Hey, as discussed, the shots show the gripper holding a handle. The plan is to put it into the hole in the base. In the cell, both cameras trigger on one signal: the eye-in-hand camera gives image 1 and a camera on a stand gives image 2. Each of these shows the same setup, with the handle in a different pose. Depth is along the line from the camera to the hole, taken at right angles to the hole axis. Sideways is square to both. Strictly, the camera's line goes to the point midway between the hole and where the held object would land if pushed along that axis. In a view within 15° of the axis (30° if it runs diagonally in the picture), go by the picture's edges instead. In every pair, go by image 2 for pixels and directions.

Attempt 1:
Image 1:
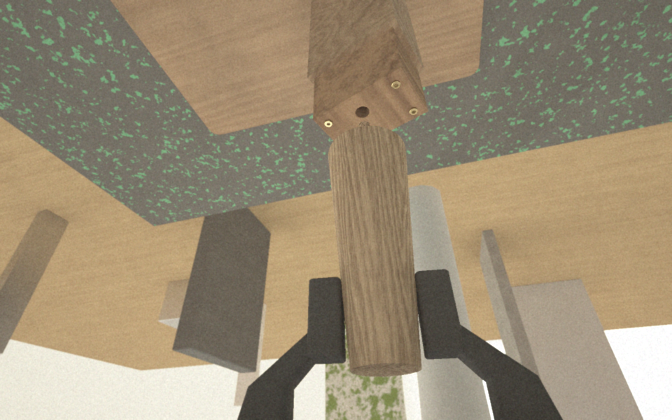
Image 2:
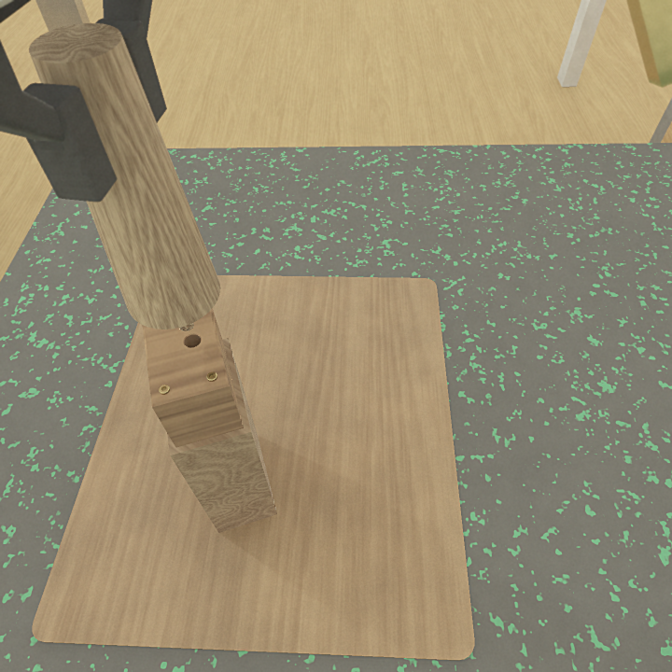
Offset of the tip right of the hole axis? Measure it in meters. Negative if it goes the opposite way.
0.000

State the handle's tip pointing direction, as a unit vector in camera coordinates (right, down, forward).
[0.02, 0.61, 0.79]

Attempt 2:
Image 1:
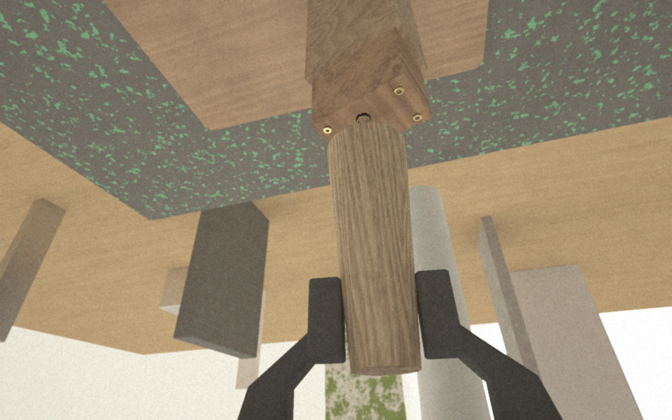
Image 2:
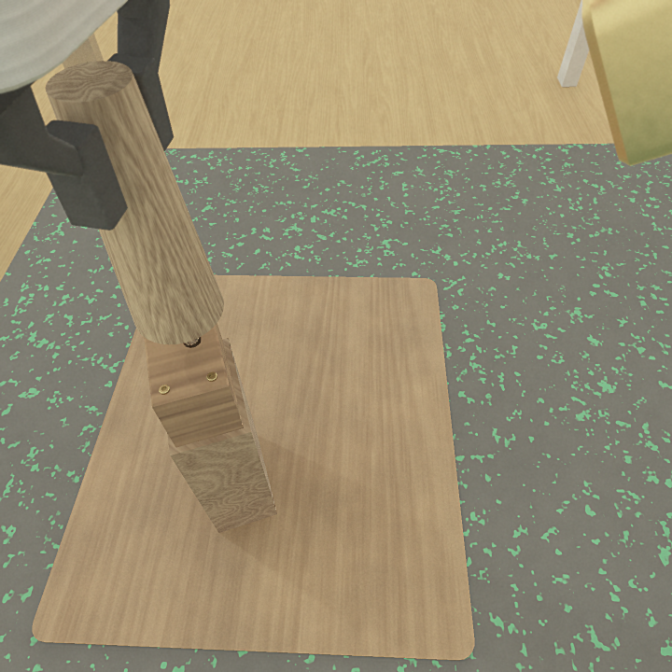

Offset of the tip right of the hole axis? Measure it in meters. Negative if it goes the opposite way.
0.000

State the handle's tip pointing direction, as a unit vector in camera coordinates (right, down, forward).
[0.02, 0.61, 0.79]

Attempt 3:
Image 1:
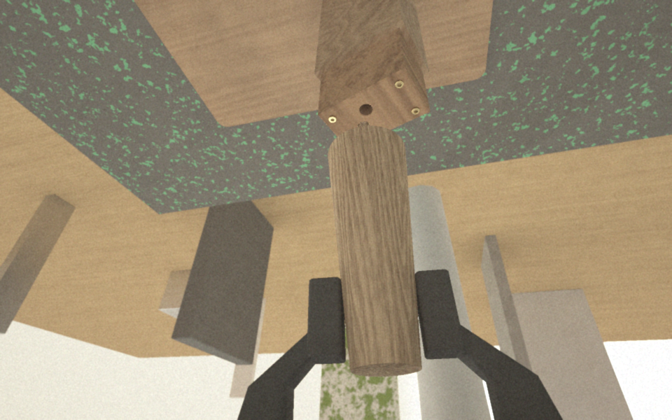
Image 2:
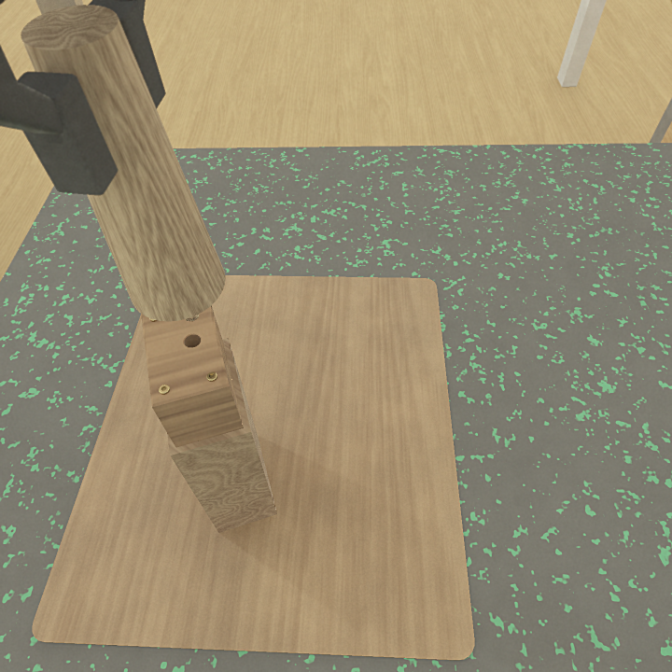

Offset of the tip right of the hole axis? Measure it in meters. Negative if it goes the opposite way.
0.003

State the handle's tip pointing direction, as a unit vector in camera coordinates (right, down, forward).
[0.03, 0.58, 0.82]
